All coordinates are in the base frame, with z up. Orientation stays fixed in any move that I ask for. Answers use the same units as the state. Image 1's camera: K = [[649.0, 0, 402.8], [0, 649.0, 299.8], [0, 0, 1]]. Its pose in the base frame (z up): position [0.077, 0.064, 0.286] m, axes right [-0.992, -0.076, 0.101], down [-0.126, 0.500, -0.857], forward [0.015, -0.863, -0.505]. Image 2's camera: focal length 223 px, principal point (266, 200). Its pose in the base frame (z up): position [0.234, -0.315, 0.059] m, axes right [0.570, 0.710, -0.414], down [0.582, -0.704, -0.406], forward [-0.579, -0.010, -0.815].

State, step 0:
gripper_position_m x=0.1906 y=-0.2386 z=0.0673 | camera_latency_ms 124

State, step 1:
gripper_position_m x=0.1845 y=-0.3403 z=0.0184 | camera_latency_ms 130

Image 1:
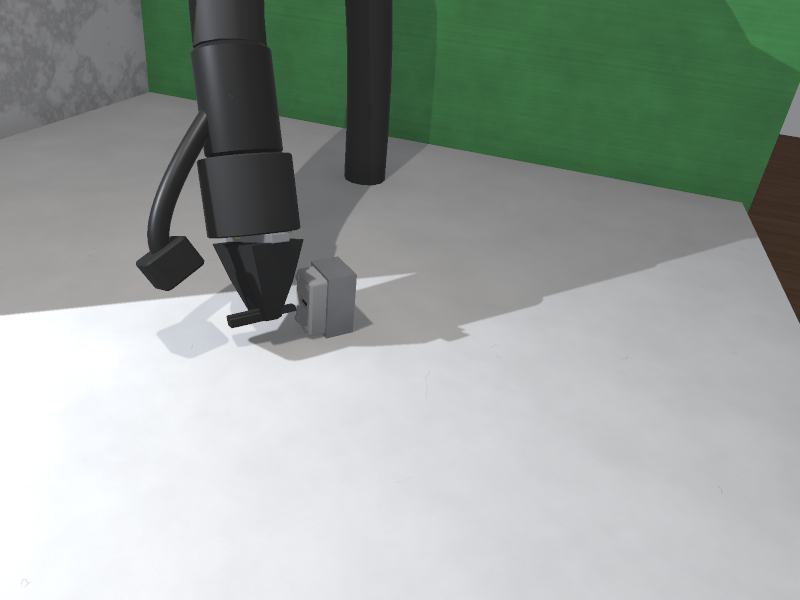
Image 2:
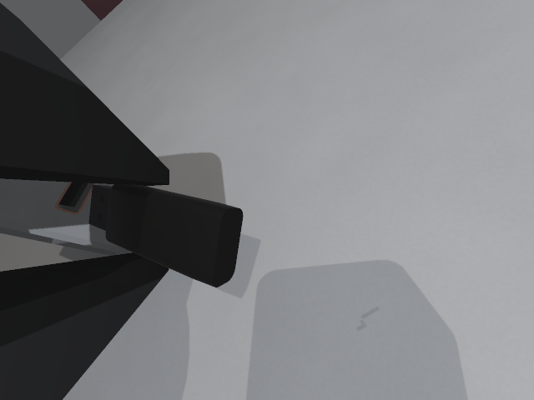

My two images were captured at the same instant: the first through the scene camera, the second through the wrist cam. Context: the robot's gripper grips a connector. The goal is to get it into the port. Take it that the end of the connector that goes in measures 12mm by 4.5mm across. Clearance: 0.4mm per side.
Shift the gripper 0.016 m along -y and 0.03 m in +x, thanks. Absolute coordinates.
x=0.2145 y=-0.3563 z=0.0184
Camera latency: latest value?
130 ms
